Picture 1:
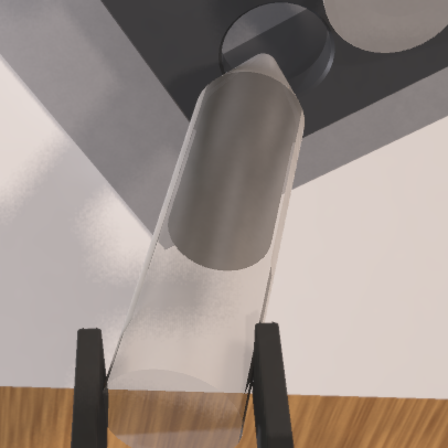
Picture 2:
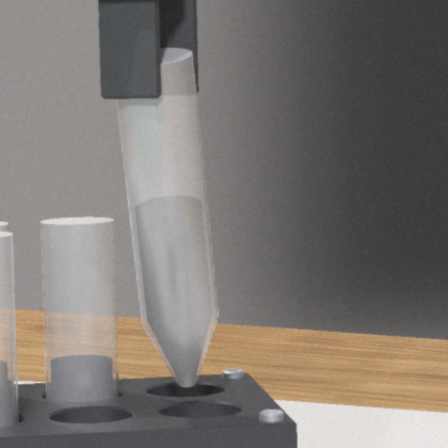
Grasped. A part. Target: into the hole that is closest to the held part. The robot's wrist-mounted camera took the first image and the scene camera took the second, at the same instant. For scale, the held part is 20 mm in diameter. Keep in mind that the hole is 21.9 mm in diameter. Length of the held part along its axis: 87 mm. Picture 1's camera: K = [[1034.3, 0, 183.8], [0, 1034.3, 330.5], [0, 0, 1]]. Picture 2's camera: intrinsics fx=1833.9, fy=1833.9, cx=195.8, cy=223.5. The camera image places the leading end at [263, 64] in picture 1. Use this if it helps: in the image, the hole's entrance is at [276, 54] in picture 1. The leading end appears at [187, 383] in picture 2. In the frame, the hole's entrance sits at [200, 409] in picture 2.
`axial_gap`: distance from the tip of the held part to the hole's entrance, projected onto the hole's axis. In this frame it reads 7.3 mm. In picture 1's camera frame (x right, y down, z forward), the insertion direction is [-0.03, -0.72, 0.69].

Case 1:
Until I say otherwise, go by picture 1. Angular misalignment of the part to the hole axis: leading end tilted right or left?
right
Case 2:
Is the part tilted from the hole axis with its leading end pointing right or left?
right
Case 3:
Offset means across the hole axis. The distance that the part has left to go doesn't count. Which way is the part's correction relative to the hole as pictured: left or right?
Right
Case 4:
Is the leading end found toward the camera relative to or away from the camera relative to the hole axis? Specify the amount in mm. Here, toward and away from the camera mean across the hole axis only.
2.9 mm toward
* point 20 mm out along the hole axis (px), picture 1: [286, 113]
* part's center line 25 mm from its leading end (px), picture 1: [243, 142]
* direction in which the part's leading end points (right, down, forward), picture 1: [0.20, -0.72, 0.67]
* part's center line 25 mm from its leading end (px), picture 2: [177, 293]
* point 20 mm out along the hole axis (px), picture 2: [198, 333]
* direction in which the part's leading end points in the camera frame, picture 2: [0.10, 0.95, 0.30]
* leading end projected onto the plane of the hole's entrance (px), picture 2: [187, 410]
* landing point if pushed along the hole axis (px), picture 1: [260, 44]
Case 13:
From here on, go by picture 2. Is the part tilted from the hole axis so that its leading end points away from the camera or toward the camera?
away
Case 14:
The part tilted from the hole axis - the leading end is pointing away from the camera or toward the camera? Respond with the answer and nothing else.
away
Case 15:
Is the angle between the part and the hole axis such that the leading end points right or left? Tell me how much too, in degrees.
4° right
